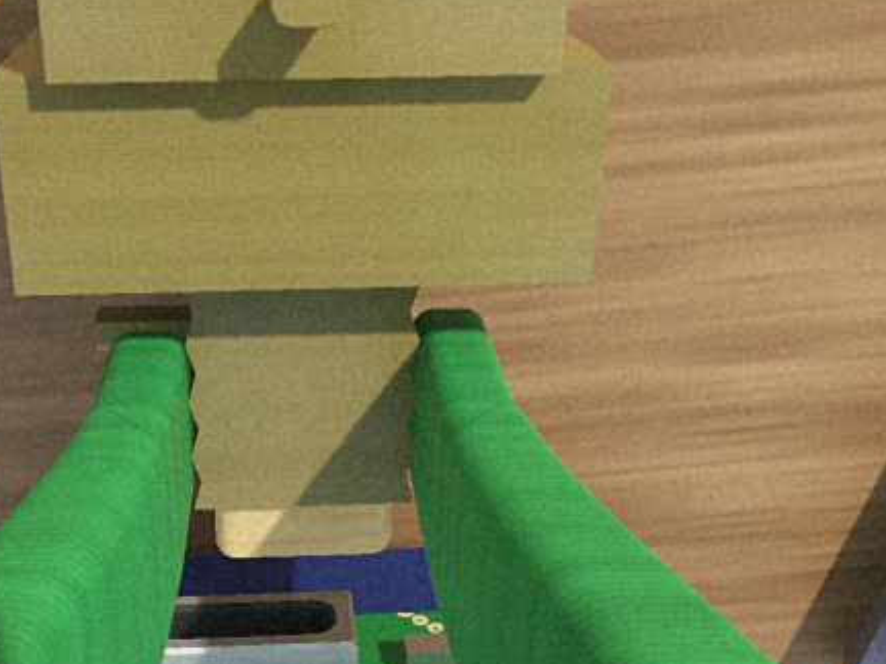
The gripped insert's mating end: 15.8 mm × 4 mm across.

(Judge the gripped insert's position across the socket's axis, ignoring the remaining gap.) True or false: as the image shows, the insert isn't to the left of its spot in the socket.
True

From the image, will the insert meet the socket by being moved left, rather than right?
Yes

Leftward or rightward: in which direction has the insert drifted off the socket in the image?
Rightward
